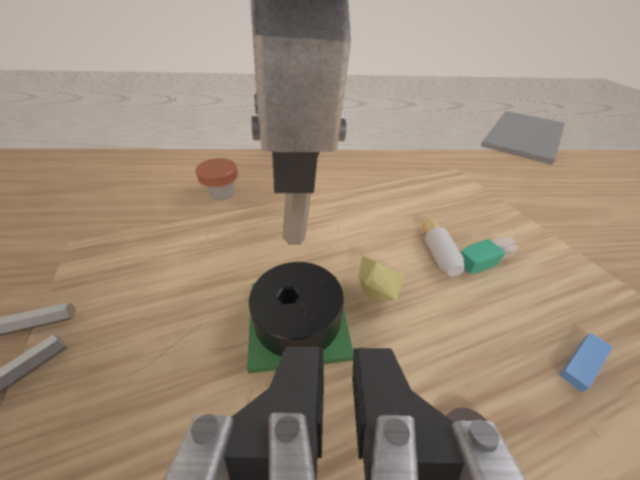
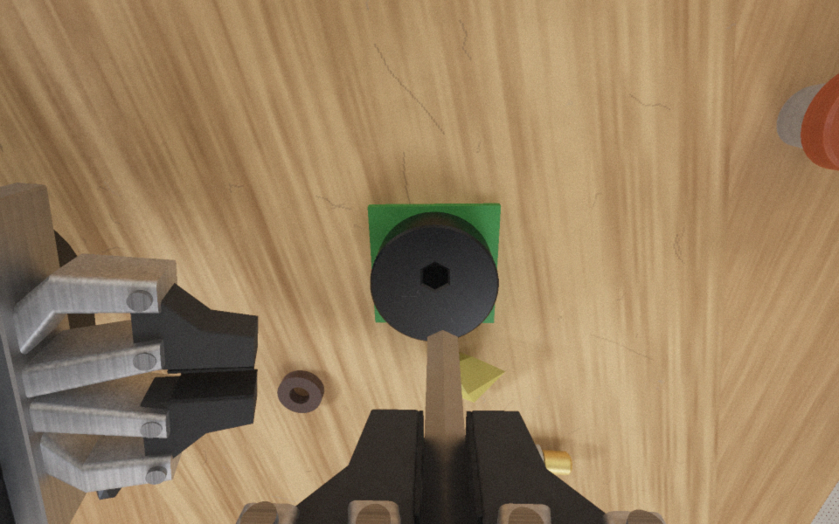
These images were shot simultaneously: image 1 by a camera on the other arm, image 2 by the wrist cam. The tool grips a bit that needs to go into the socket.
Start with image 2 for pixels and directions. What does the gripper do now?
Swing the bit's tail end 7° to the near side, pivoting on its tip. Shift the bit 2 mm left and 4 mm to the near side. Then guide it straight in.

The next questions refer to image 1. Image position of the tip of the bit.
(293,239)

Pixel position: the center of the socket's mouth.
(288,295)

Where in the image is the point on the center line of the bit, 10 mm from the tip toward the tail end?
(295,218)

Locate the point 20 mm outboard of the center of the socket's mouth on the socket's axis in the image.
(285,266)

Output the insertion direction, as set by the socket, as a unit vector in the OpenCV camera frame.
[-0.02, 0.74, 0.68]

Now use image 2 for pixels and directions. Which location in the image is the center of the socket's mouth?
(435,277)

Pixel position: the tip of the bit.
(442,342)

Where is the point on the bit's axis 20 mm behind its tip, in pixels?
(443,402)

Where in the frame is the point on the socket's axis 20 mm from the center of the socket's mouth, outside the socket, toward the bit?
(435,305)

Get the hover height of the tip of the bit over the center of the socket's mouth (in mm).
33

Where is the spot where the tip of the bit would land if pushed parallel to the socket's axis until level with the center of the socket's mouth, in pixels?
(440,288)

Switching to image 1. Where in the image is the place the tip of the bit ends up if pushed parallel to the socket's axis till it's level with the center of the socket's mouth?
(296,291)

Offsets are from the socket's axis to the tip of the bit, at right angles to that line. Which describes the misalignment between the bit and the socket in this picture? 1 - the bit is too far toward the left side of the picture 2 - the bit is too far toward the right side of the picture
2

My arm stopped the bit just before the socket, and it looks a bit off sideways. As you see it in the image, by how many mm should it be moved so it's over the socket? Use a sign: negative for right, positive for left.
+4 mm
